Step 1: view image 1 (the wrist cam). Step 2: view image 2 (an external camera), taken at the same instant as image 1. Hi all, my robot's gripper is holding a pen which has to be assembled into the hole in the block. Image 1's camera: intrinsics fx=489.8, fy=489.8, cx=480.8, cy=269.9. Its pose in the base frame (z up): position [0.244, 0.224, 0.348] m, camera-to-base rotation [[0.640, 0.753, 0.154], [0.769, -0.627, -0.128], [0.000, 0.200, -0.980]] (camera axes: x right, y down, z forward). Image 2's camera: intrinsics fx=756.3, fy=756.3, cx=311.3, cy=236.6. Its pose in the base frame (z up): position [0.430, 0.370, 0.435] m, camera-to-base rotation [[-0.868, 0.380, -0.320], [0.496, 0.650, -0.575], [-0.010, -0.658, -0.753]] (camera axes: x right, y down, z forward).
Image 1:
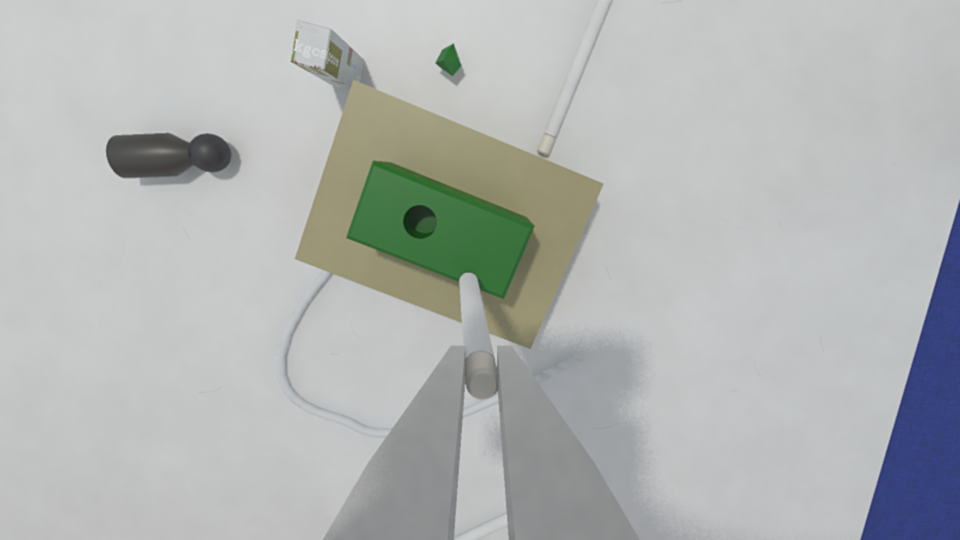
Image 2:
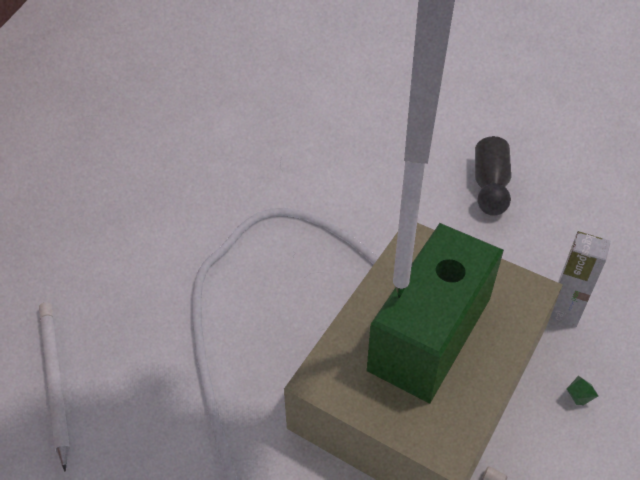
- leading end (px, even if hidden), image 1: (467, 274)
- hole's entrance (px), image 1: (419, 222)
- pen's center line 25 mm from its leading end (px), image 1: (469, 287)
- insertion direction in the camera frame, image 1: [0.00, -0.20, 0.98]
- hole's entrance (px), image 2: (450, 270)
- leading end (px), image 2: (399, 297)
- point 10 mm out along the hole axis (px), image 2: (453, 258)
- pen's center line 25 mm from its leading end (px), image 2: (402, 269)
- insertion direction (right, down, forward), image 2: [0.01, 0.66, 0.75]
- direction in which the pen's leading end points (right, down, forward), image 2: [0.03, 0.62, 0.79]
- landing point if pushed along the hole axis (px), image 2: (399, 297)
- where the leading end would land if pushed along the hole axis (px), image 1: (467, 274)
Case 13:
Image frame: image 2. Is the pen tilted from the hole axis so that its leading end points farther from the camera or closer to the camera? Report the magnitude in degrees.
3 deg farther
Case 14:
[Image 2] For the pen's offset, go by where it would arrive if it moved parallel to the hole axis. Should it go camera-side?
No.
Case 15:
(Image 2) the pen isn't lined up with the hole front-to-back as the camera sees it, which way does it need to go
back, away from the camera
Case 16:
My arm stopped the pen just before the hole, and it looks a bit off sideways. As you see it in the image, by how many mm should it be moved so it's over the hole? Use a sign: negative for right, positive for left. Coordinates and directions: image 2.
-24 mm
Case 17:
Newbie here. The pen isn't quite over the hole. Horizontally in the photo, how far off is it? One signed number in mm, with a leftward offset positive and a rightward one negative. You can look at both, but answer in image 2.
+24 mm
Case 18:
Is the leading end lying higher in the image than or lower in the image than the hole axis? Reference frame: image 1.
lower
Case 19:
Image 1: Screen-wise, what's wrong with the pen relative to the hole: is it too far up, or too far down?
It's too far down on the screen.
